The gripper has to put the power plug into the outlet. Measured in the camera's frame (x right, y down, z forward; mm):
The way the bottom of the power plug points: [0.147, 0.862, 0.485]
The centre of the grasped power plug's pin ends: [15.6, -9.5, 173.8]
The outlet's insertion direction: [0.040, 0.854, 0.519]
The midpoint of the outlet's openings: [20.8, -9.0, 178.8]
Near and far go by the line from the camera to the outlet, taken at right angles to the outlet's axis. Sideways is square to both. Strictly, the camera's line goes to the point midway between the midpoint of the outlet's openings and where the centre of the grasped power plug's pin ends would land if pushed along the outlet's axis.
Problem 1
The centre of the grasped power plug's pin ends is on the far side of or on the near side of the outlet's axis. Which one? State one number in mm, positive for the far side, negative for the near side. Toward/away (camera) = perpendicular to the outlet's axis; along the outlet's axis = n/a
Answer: -4.5
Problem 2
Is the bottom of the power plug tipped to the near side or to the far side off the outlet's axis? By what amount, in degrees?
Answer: near side, 1°
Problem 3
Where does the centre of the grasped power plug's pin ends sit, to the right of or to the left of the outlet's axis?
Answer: left
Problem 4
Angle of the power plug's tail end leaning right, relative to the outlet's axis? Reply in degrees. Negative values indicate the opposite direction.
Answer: -6
